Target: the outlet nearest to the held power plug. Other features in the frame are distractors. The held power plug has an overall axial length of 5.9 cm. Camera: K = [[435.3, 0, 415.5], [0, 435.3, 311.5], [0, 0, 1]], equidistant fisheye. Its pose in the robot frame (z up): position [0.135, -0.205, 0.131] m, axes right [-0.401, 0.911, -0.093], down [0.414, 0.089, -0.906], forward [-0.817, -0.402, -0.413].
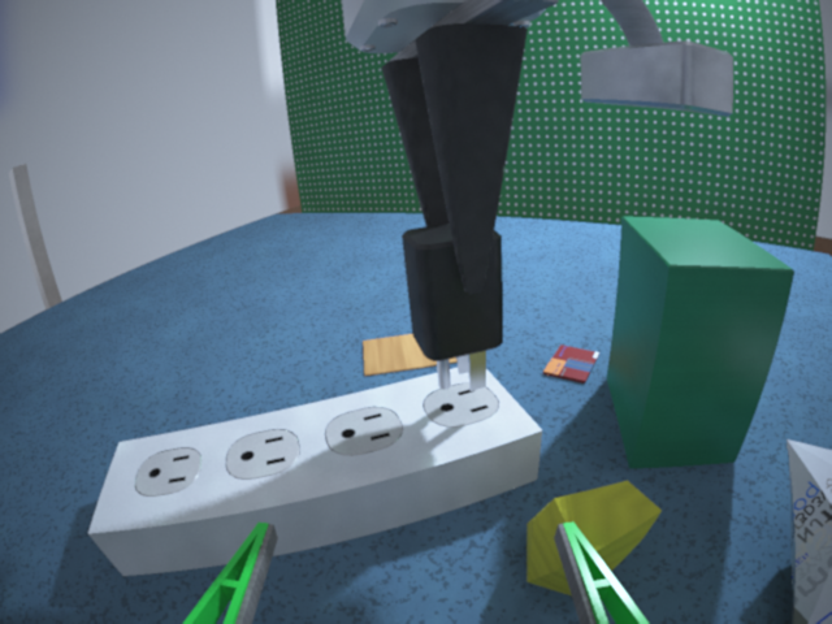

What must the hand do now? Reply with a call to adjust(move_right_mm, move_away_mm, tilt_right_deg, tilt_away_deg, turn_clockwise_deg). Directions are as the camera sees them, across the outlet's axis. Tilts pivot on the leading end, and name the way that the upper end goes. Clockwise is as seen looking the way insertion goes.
adjust(0.2, 0.8, 0, 0, -3)
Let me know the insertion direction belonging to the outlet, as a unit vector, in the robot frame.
[0.00, 0.00, -1.00]
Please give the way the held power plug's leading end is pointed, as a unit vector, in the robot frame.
[0.00, 0.00, -1.00]
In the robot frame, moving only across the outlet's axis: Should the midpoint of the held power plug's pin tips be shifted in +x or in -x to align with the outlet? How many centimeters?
0.08 cm -x
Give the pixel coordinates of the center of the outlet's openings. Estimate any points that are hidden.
[460, 403]
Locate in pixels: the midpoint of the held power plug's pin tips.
[459, 383]
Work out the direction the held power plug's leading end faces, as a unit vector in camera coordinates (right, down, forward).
[0.09, 0.91, 0.41]
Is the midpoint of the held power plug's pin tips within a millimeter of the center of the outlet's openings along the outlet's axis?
No
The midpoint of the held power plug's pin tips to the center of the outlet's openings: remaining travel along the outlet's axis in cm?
1.03 cm
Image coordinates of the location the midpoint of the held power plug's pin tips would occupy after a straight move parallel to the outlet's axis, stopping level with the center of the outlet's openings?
[460, 404]
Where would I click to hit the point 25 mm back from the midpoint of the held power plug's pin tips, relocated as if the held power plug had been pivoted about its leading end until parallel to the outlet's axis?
[456, 325]
